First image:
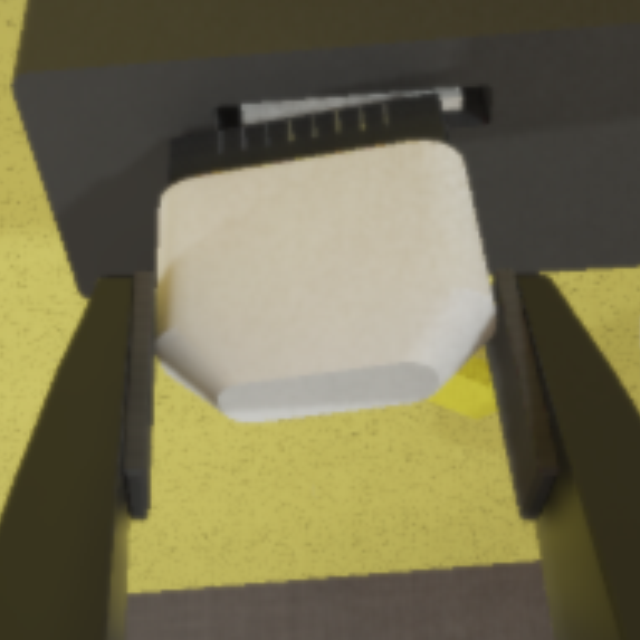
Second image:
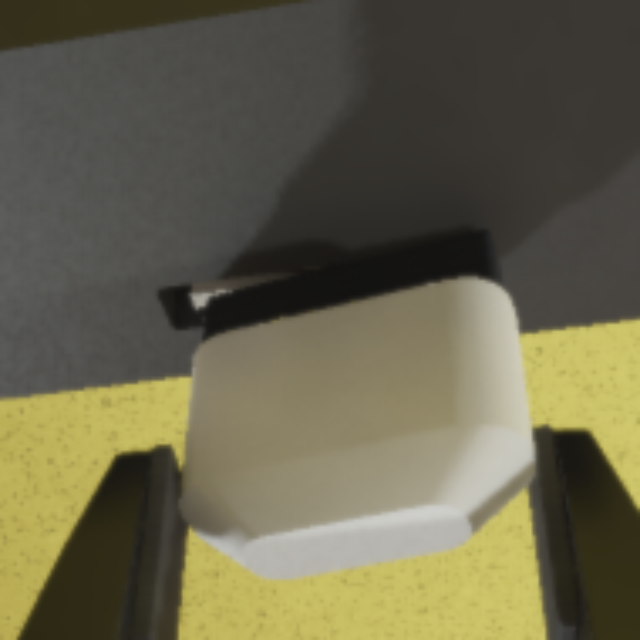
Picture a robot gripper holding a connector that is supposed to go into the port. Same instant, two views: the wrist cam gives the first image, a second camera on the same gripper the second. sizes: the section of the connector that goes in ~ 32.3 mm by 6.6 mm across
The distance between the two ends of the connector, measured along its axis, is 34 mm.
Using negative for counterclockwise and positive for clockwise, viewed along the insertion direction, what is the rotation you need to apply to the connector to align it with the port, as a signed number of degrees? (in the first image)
+8°

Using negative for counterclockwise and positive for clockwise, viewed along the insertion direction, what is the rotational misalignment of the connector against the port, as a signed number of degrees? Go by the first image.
-8°

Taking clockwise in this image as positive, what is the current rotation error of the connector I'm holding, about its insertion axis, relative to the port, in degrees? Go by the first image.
-8°

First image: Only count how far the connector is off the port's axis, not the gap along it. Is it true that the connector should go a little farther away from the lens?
No

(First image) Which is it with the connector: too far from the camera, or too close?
Too far from the camera, 1.0 mm.

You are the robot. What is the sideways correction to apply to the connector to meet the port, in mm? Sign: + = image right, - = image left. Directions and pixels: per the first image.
+5.6 mm

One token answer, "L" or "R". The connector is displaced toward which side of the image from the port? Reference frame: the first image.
L

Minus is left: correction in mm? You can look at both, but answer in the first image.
5.6 mm

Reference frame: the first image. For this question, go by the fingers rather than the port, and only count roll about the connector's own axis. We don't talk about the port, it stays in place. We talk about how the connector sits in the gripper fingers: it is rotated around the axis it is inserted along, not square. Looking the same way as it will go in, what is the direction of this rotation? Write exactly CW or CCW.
CCW

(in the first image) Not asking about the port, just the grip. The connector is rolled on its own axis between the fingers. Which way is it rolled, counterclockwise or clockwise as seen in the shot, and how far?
Counterclockwise, 14°

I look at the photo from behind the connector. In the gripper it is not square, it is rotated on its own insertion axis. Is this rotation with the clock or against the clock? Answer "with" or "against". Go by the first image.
against
